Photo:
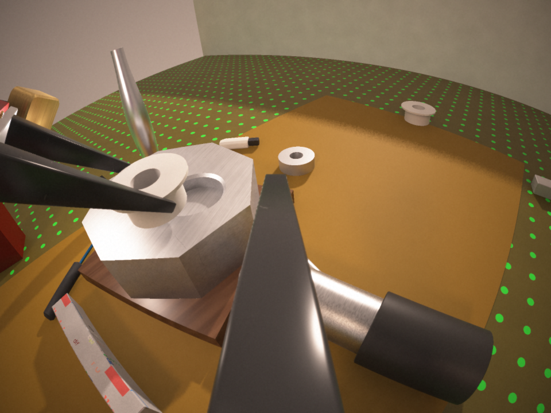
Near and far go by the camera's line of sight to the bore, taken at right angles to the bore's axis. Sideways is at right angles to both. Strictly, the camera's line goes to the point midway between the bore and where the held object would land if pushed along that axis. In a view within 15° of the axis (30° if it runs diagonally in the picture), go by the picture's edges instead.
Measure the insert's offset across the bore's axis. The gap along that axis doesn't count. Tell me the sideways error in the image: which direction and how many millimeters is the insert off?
Left, 23 mm
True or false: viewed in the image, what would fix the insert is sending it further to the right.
True
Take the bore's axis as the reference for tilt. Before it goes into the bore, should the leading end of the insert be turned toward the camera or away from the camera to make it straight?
toward
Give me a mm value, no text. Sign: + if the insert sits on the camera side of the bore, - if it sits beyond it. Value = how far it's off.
12
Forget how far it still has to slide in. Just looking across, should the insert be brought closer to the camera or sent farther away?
farther away
